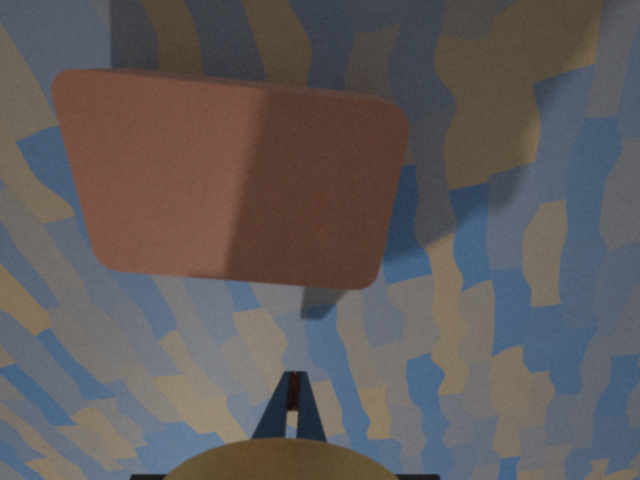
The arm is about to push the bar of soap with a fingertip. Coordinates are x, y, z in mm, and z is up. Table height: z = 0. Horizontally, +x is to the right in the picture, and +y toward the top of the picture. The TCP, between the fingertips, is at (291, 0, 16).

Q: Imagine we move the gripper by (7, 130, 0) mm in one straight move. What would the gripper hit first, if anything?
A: The bar of soap
